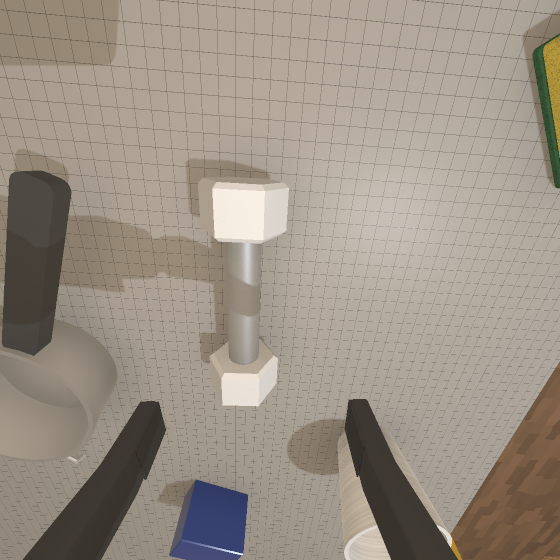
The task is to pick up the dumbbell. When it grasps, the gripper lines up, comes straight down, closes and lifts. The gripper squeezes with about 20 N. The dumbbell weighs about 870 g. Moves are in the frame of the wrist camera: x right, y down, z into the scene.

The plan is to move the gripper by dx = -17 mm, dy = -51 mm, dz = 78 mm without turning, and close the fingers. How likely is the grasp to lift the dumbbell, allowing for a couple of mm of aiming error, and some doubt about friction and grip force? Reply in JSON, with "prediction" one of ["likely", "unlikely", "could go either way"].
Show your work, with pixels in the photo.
Open fingertips: [186, 293] and [298, 293]
Their height above the table: 20 mm
Way in: clear.
The fingers overlap it by 16 mm from their tips.
Width at the pads: 24 mm
Once gripped, the pads press on it head-on.
Weight: about 870 g
Center of mass: [243, 300], 4 mm horizontally from the middle of where it's gripped
The pads can hold that.
Answer: {"prediction": "likely"}

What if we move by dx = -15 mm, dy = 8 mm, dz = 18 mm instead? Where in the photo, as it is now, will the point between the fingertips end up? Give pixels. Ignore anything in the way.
[230, 414]

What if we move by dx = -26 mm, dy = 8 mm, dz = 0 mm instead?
[197, 432]

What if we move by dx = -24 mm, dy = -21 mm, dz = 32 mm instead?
[218, 349]

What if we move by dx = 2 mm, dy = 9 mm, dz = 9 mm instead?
[260, 424]
